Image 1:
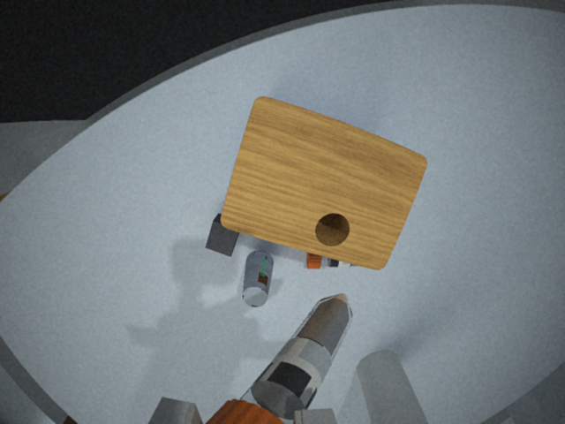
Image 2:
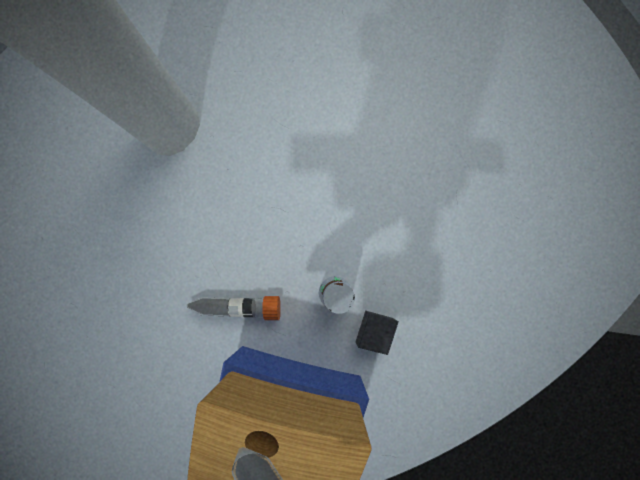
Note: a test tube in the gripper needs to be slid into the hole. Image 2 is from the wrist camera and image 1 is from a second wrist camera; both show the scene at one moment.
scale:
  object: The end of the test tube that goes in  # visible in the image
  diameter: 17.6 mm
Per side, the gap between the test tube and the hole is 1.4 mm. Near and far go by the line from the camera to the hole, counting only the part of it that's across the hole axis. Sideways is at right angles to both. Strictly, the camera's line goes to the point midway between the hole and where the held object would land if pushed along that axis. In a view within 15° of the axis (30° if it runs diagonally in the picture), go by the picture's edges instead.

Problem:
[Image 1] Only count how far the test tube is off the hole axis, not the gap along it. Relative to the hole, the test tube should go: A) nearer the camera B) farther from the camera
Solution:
A

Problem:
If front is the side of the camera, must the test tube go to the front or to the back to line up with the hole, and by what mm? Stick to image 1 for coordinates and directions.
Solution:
To the front, 18 mm.

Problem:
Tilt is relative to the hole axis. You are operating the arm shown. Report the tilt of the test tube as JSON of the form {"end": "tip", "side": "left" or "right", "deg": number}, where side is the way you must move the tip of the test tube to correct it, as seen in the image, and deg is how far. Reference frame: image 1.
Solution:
{"end": "tip", "side": "left", "deg": 24}

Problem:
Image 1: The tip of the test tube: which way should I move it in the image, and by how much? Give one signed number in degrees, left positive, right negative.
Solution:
24°

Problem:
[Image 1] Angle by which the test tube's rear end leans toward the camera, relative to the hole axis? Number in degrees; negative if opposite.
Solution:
15

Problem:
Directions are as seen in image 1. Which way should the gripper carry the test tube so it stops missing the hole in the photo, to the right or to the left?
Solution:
It should carry it to the right.

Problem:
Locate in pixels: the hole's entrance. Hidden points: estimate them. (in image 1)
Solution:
[332, 230]

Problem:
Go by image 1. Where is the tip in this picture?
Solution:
[342, 297]

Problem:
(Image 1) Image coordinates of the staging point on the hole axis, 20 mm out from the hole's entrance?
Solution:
[340, 243]

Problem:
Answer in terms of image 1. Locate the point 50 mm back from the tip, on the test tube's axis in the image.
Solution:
[300, 367]

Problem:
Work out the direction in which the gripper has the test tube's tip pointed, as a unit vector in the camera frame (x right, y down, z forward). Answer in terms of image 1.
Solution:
[0.46, -0.19, 0.87]

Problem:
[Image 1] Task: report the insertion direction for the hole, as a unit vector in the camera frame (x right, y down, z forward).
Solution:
[-0.01, -0.27, 0.96]

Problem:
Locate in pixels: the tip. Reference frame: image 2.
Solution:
[242, 450]

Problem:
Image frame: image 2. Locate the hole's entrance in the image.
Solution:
[261, 444]

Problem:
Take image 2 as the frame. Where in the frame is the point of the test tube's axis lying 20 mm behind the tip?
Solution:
[255, 475]

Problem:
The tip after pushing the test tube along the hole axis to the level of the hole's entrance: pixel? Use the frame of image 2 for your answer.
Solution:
[258, 416]

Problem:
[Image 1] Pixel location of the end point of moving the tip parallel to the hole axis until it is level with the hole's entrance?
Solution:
[329, 261]
